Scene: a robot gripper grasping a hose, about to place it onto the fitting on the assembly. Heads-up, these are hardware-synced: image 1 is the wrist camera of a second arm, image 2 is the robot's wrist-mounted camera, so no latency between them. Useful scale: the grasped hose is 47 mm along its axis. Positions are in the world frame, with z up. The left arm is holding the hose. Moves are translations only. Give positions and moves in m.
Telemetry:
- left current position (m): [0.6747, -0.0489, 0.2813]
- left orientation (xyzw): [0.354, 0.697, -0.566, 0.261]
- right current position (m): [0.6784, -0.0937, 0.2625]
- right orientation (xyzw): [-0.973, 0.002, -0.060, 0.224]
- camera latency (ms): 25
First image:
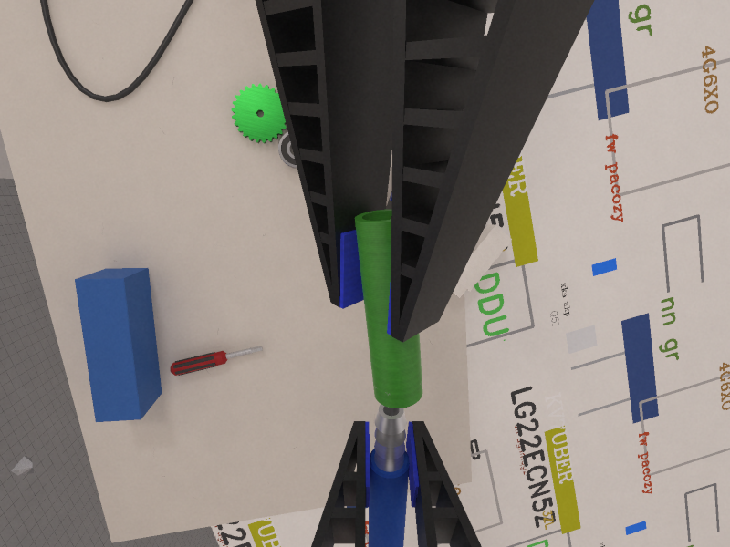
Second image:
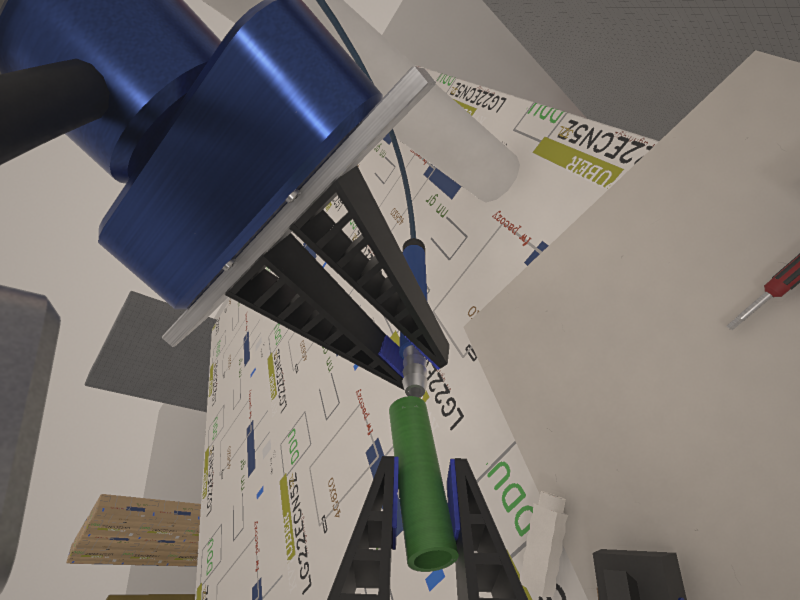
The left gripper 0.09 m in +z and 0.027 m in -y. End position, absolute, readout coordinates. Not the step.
[0.6747, -0.0759, 0.3713]
